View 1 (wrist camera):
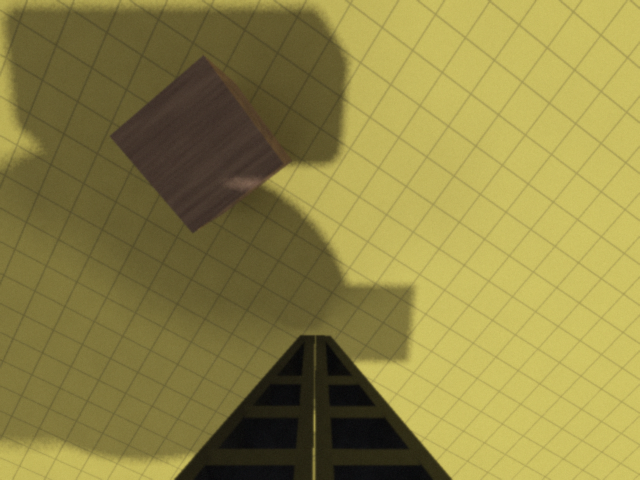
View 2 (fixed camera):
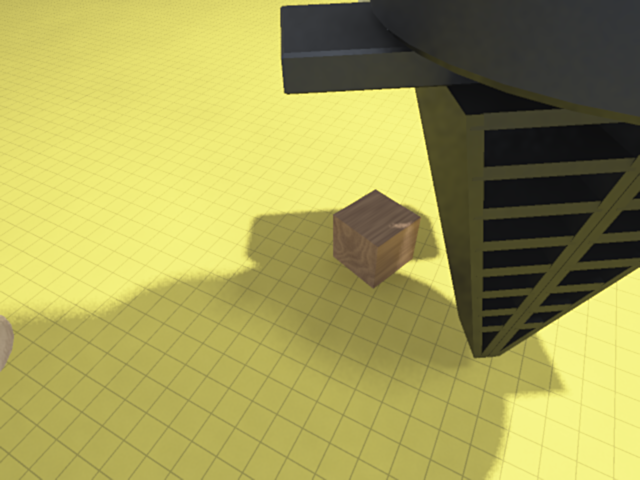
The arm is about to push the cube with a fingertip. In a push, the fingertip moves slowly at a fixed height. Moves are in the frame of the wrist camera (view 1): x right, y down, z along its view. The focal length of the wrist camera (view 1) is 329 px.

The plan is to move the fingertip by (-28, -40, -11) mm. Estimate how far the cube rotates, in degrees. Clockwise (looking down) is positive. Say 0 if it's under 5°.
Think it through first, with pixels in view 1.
The push goes from (314, 360) to (197, 213).
In view 1, it goes mostly up.
The center of mass is at (215, 150). Projected to the push's height, it's at (208, 150).
The push's line passes left of the center of mass.
Pushing up, left of the center of mass, turns it clockwise.
Answer: 31
